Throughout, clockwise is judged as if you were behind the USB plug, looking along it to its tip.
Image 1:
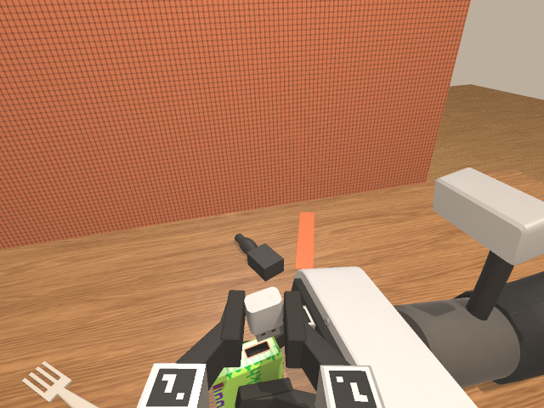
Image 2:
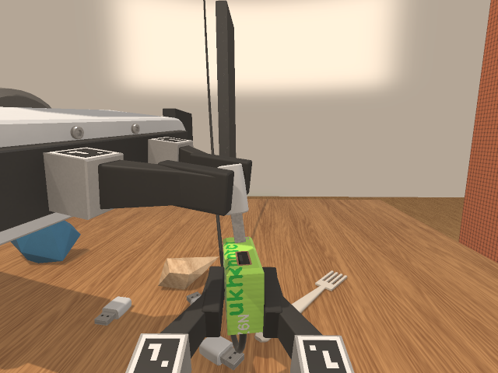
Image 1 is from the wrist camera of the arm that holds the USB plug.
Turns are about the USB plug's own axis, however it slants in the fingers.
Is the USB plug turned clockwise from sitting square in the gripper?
No
